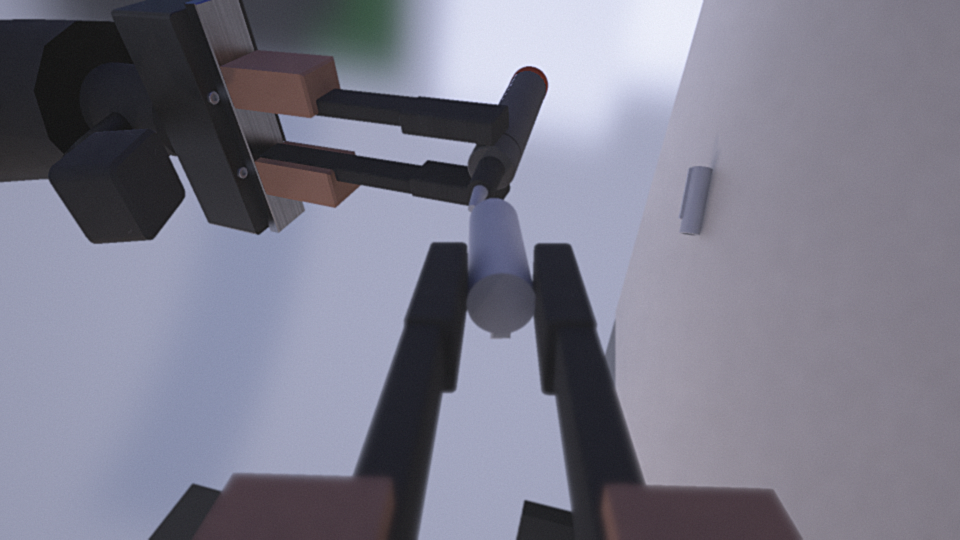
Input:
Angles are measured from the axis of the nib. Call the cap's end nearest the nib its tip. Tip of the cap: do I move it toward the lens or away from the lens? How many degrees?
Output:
Toward the lens, 18°

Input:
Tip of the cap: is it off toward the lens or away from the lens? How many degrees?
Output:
Away from the lens, 18°

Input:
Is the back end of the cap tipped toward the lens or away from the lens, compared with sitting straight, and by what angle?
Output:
Toward the lens, 18°

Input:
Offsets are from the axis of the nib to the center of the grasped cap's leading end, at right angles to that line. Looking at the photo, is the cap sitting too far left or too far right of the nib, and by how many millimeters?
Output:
Too far right, 7.8 mm

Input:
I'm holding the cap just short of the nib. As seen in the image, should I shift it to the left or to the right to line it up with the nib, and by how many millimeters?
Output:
To the left, 7.8 mm

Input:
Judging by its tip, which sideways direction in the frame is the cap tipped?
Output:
Left
